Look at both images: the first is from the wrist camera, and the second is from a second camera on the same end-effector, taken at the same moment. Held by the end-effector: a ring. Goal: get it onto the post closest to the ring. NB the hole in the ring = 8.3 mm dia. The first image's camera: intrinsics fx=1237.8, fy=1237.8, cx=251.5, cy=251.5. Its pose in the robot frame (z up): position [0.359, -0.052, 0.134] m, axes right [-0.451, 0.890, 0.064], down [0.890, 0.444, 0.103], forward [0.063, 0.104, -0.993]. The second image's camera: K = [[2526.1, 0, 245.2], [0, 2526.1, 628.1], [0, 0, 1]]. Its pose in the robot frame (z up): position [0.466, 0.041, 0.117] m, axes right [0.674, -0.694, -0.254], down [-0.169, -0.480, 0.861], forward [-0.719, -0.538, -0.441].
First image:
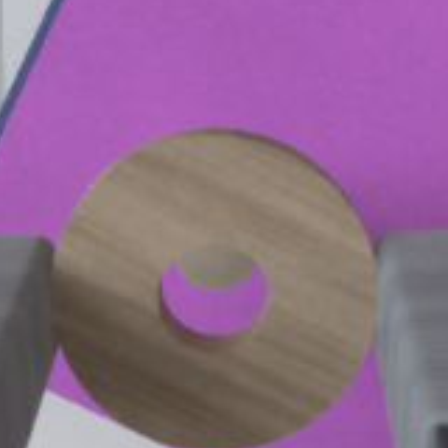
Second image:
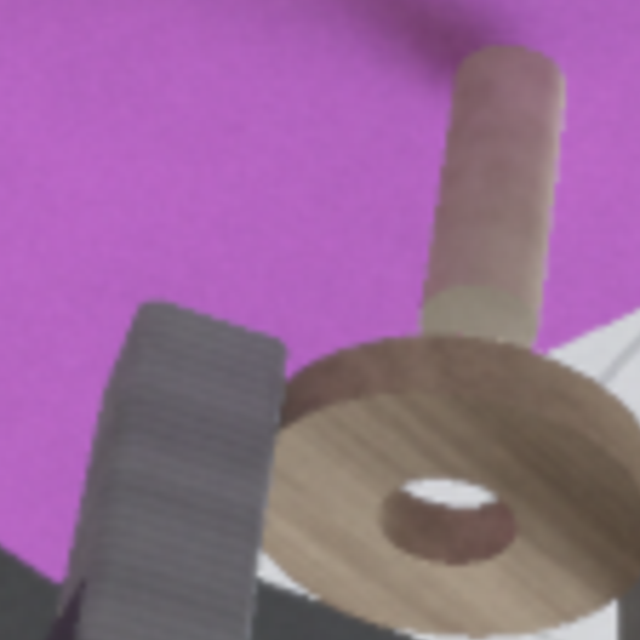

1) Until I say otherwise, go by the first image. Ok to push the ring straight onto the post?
Yes. It's lined up and straight, so guide it straight on.
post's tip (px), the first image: [215, 248]
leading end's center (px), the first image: [215, 283]
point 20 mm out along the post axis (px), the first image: [206, 315]
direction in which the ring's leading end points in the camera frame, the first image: [0.00, -0.23, 0.97]
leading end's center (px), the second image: [454, 463]
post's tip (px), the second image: [478, 325]
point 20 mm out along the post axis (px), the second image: [442, 591]
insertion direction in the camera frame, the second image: [0.15, -0.83, 0.54]
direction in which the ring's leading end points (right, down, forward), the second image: [0.15, -0.83, 0.54]
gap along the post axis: 11.0 mm
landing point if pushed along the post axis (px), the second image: [473, 322]
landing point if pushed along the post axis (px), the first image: [220, 250]
